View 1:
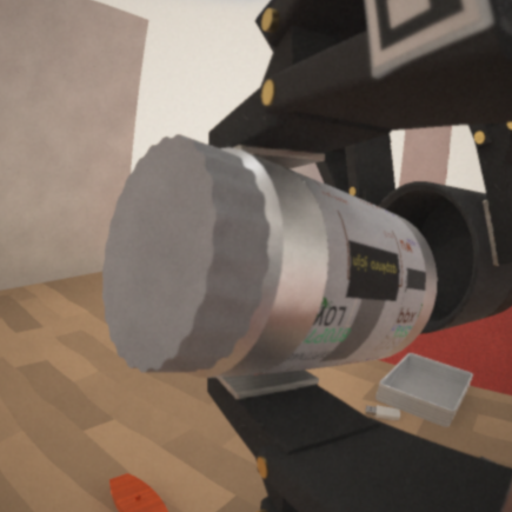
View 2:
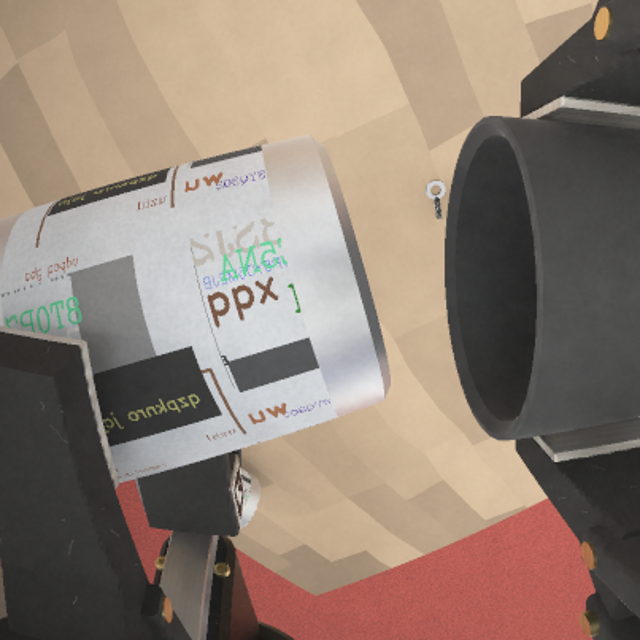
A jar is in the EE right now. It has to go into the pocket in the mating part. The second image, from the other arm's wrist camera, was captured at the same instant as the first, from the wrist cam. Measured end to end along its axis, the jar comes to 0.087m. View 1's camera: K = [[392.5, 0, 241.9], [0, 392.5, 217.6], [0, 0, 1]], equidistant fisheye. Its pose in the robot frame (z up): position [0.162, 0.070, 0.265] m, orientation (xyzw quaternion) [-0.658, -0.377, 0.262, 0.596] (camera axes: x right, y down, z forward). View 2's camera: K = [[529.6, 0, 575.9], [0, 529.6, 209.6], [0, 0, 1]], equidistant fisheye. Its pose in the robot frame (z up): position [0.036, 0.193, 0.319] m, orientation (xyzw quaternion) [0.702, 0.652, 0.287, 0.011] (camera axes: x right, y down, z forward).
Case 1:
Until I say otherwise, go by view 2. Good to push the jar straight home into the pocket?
Not yet. Swing the jar's rear end 15° toward the top of the picture and 4° away from the viewer, pivoting on its leading end. Move the jar 2.6 mm toward the bottom of the picture and 9.3 mm toward the viewer. Then slide it straight in.
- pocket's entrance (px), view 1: (414, 257)
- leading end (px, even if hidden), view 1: (371, 285)
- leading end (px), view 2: (347, 267)
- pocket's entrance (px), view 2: (478, 279)
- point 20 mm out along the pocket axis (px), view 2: (372, 281)
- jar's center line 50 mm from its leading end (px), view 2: (114, 334)
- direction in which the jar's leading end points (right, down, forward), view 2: [0.82, -0.24, 0.52]
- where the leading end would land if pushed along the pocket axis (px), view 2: (465, 266)
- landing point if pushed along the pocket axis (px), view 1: (413, 282)
